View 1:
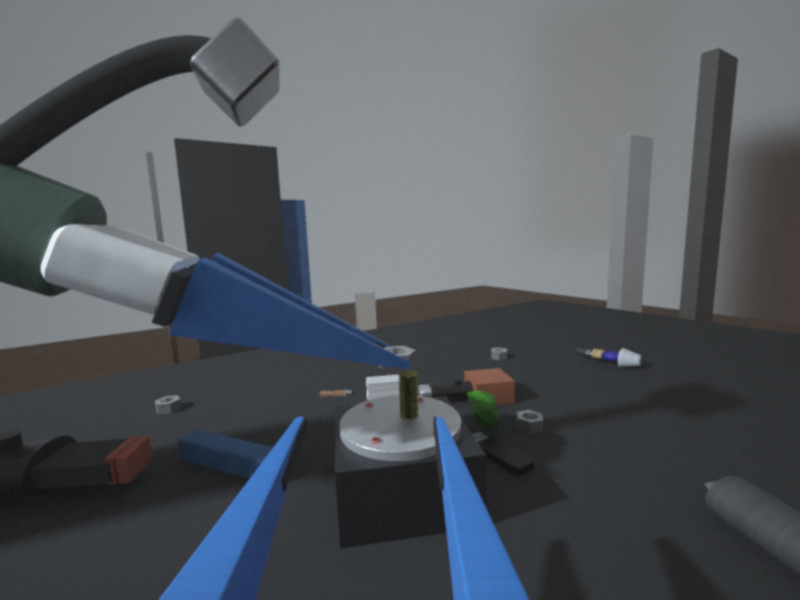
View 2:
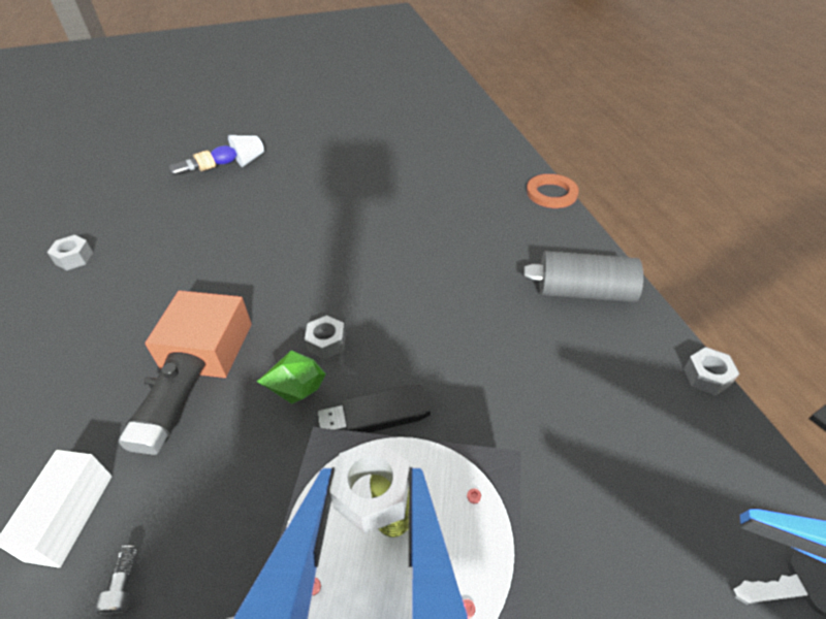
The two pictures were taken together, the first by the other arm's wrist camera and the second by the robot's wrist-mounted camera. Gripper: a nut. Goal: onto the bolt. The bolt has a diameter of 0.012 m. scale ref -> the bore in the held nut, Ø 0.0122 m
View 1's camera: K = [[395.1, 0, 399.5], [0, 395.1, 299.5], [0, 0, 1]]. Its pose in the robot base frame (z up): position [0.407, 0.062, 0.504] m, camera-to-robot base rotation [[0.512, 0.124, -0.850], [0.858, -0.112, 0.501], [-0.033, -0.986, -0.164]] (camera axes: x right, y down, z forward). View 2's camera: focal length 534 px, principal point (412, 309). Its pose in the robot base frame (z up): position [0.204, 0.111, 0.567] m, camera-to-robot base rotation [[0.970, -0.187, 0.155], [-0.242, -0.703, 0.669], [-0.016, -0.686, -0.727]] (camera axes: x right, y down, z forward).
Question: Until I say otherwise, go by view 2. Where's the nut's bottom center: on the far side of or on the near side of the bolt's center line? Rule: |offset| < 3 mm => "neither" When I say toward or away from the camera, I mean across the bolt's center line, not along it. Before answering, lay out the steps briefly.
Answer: View 2: bottom at (372, 494), bolt at (389, 480)
View 1: bottom at (397, 366), bolt at (407, 372)
Let g be the gap along the axis, d the offset away from view 2's camera, and s the offset to the right in view 2
s ≈ -5.2 mm
In view 2 it looks -3.0 mm out along the axis: 0.43 g + 0.9 d + 0.03 s = -3.0
In view 1 it looks 3.7 mm out along the axis: 0.94 g + 0.15 d - 0.3 s = 3.7
Solving: g = 3.0 mm, d = -4.6 mm
Final answer: near side

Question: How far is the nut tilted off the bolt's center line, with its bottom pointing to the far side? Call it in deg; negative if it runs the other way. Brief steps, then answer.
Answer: Bottom at (372, 494)
10 mm back along its center line: (370, 477)
If it were straight, that would be at (369, 478)
The difference has a component of 1.0 px to the far side
At about 3.55 px/mm, that's 1.0 / 3.55 = 0.3 mm
Its rear end leans asin(0.3 / 10) = 2° that way, so its bottom points to the near side
Final answer: -2
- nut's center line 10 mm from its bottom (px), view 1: (397, 351)
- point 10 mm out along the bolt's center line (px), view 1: (407, 356)
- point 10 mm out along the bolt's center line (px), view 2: (387, 464)
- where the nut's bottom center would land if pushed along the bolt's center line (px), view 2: (373, 499)
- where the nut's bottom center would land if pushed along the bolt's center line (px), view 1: (397, 371)
